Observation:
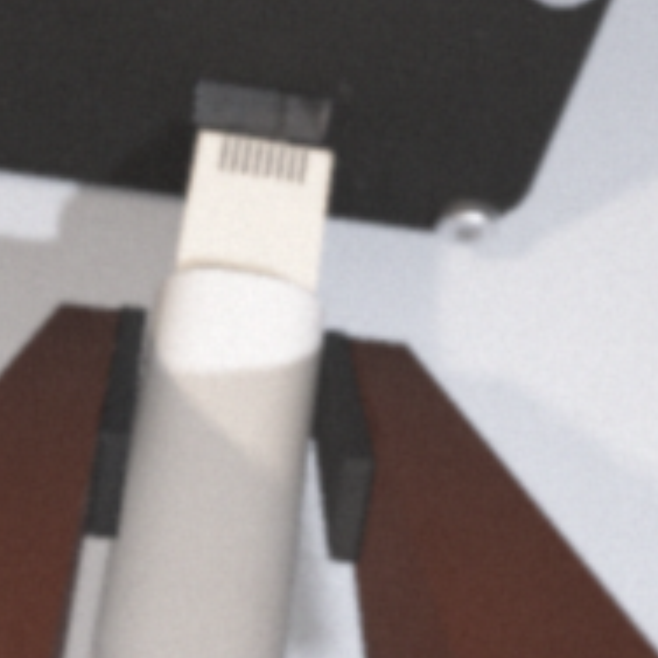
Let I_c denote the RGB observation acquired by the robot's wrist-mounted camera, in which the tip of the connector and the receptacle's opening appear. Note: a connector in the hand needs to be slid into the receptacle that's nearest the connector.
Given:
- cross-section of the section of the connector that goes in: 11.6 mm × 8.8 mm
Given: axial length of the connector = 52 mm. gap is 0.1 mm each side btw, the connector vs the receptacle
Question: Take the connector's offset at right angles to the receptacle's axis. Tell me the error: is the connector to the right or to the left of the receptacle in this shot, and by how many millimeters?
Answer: To the right, 0.6 millimeters
